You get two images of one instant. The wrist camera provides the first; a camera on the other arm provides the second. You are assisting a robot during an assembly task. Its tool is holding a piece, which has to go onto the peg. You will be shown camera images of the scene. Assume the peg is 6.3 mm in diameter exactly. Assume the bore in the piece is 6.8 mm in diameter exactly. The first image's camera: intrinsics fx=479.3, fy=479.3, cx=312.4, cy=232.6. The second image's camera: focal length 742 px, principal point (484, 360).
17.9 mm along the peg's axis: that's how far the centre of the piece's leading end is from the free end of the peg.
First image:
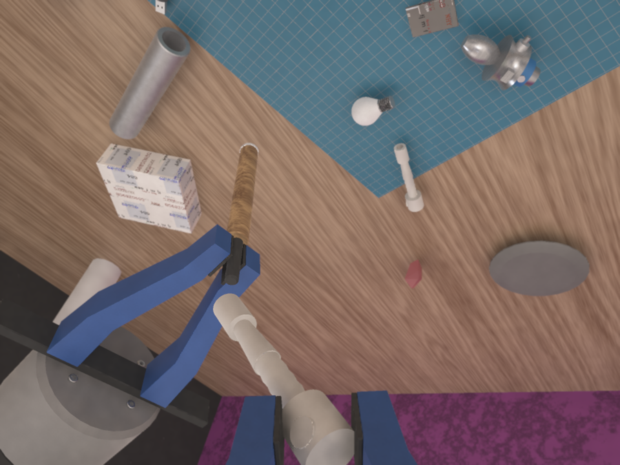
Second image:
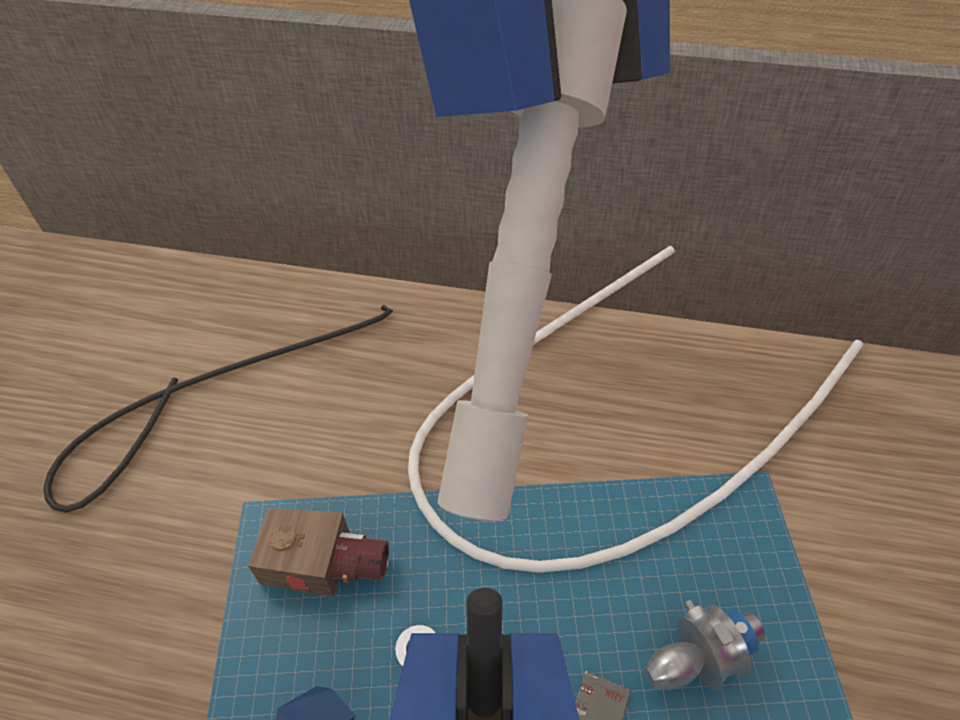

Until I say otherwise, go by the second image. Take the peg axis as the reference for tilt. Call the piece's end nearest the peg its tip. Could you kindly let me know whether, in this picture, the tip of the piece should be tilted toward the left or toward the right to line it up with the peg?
The tip should be tilted toward the right.
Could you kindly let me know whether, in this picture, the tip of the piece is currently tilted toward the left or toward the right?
The tip is tilted toward the left.
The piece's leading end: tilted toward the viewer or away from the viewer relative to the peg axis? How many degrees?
Toward, 26.9°
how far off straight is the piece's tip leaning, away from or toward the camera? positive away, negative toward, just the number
-26.9°
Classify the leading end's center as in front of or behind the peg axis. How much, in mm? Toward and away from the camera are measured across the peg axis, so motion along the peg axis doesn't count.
Behind, 2.0 mm
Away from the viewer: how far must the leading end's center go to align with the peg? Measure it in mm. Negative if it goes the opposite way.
-2.0
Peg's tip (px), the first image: (231, 281)
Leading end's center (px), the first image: (226, 305)
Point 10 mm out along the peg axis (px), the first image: (229, 297)
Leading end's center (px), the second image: (472, 510)
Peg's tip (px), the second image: (484, 597)
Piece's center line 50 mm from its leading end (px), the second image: (532, 210)
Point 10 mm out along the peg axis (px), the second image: (484, 554)
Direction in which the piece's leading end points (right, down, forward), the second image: [-0.19, 0.98, 0.04]
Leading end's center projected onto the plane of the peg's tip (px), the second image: (473, 588)
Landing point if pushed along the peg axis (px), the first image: (230, 276)
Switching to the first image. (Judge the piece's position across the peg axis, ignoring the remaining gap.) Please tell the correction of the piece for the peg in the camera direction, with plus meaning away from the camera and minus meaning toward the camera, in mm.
+2.7 mm
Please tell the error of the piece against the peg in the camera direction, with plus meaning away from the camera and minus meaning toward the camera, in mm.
-2.7 mm
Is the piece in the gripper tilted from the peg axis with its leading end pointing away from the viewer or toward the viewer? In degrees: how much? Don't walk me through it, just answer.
Away, 16.6°
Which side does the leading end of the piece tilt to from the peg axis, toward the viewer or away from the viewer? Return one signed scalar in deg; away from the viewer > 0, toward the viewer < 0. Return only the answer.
+16.6
